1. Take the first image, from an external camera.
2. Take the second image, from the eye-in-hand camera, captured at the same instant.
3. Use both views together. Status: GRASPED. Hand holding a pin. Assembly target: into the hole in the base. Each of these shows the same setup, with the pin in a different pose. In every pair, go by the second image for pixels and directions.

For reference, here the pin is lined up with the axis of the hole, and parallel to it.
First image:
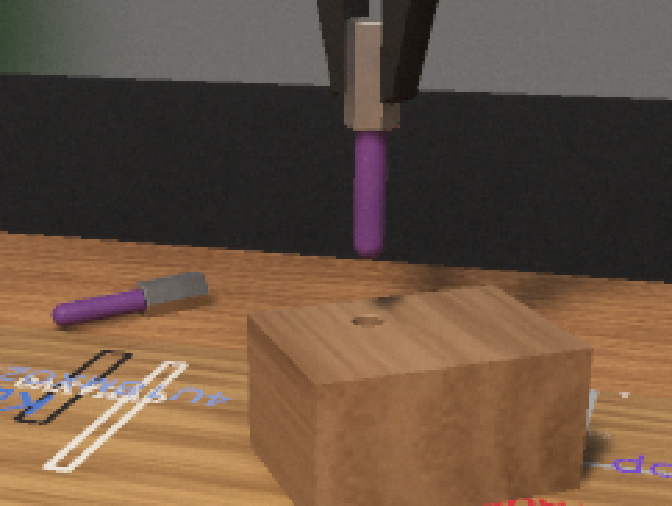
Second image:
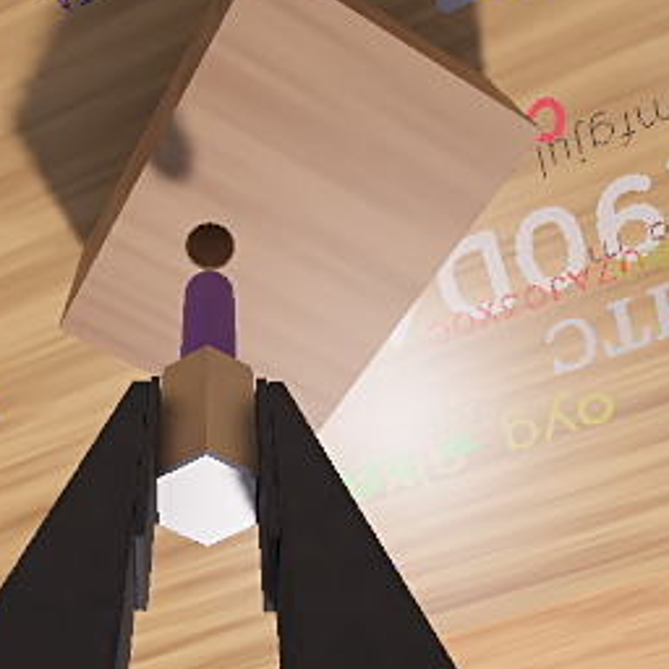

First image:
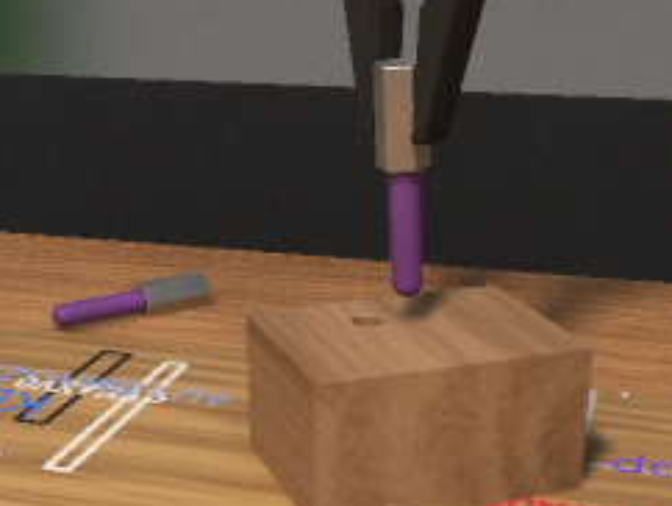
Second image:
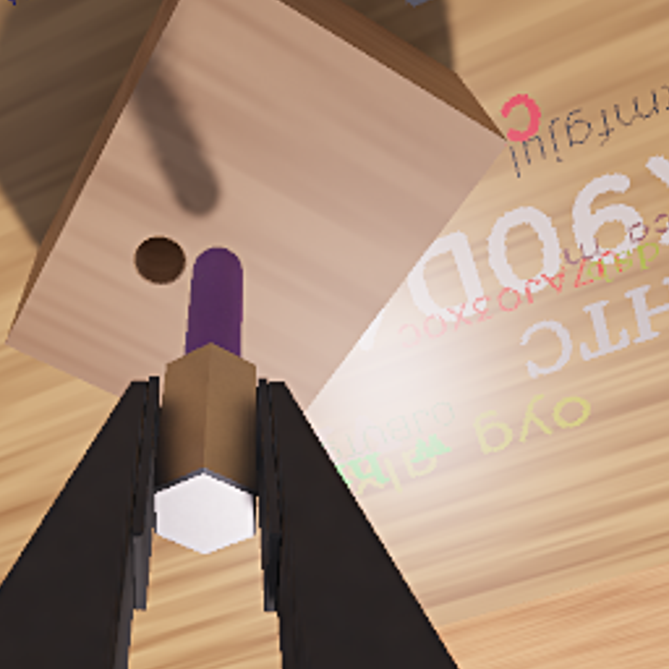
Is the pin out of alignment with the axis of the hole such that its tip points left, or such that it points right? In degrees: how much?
1° right

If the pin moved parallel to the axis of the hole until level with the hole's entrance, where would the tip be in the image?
(218, 240)

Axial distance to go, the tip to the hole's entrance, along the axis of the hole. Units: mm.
8.4 mm
